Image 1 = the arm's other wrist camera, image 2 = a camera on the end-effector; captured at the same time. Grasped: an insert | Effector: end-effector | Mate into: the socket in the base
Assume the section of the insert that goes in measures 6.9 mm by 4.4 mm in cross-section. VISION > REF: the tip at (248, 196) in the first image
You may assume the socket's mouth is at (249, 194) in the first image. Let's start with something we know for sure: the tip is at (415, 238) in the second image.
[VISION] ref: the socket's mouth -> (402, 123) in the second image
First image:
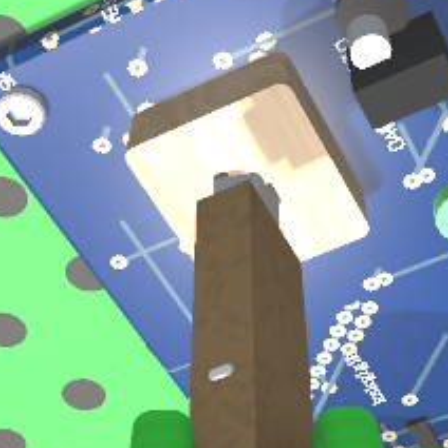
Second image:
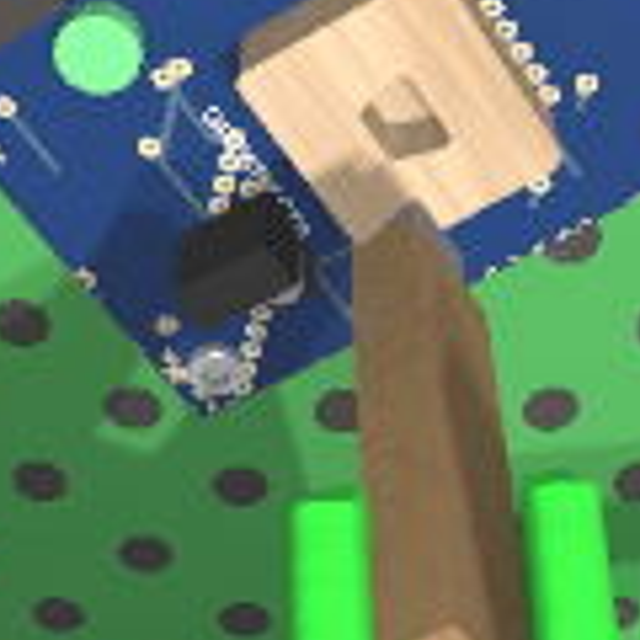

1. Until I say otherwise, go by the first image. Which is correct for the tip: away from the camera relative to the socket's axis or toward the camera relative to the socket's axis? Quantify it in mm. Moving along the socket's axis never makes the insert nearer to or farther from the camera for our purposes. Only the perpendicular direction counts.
Toward, 5.6 mm

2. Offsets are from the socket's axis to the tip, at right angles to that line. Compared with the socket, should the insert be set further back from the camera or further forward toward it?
Further back

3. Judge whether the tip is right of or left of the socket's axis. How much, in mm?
Left, 0.1 mm

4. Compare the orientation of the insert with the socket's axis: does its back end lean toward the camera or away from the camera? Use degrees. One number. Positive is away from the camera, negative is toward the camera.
-0.1

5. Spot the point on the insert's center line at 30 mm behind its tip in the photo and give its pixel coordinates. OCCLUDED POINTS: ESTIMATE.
(254, 425)

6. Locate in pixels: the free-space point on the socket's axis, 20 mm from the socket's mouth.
(252, 321)

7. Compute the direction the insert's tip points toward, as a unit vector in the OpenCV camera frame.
[0.00, -0.58, 0.81]

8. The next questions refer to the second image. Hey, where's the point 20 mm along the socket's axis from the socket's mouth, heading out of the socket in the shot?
(417, 269)

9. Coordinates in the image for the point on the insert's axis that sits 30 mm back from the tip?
(442, 510)

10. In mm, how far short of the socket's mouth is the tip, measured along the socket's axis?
8.3 mm

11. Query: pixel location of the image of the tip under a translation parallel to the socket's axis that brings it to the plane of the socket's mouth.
(410, 181)

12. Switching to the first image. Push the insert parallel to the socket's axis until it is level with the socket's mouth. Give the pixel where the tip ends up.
(247, 149)

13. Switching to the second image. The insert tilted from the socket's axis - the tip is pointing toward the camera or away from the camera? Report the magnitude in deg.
Toward, 0.1°

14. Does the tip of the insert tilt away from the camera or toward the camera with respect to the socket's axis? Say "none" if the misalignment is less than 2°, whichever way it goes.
none
